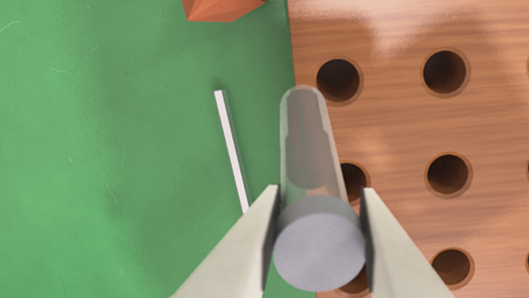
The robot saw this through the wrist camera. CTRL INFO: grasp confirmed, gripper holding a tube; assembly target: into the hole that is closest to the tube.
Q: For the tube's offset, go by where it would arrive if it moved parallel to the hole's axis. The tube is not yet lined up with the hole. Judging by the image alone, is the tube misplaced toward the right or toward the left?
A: Toward the left
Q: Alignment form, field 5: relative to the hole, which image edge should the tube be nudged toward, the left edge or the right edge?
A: Right edge
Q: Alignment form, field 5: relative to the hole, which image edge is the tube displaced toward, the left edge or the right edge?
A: Left edge
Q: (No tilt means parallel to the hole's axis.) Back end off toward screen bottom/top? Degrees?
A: Toward screen bottom, 9°
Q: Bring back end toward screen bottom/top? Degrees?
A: Toward screen top, 9°
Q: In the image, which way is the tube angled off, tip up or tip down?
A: Tip up
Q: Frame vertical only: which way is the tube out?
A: Toward the bottom
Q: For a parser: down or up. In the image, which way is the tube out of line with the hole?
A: down
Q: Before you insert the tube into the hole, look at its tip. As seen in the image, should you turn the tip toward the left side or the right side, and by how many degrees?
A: The right side, 5 degrees
